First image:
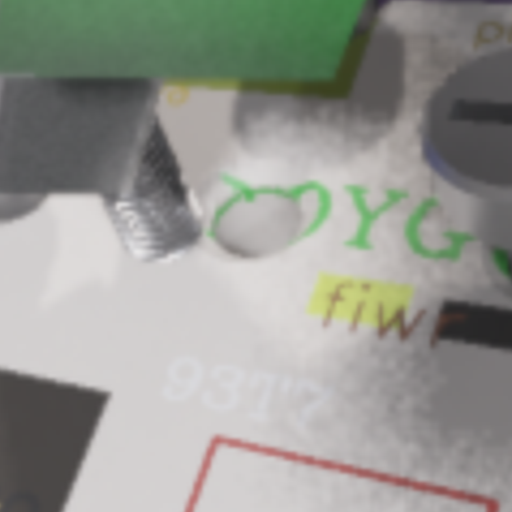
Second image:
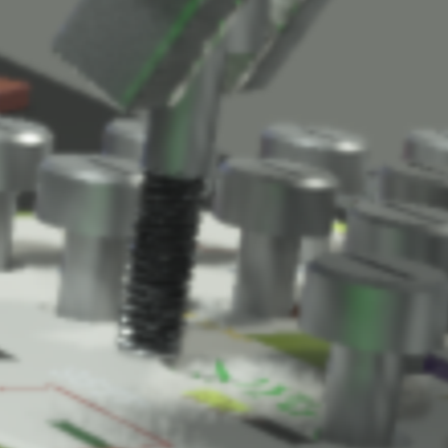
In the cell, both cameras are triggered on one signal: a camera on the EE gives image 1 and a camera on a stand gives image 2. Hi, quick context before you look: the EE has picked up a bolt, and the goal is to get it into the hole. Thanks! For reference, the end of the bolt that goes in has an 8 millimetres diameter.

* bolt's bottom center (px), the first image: (162, 231)
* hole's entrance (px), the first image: (251, 209)
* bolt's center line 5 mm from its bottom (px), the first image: (147, 199)
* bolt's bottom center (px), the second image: (148, 350)
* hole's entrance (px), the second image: (212, 368)
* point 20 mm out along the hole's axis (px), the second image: (235, 191)
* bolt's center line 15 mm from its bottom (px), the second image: (167, 220)
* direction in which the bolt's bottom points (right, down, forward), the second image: [-0.16, 0.95, 0.26]
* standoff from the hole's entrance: 0.2 mm
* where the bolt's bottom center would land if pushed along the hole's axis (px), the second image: (147, 352)
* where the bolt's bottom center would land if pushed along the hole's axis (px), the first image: (163, 232)
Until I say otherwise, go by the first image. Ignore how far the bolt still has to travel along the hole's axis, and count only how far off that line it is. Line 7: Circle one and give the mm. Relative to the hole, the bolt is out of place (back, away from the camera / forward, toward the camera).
Back, away from the camera, 1.5 mm
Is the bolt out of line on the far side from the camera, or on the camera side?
On the far side from the camera, 1.5 mm.
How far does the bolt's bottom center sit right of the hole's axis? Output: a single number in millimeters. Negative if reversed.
-8.1
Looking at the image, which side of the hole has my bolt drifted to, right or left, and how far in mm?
Left, 8.1 mm
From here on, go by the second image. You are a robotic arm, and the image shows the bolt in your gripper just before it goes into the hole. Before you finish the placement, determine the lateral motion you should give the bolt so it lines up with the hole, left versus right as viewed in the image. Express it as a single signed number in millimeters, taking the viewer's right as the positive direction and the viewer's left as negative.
+7.4 mm
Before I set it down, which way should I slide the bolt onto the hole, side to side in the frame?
Right
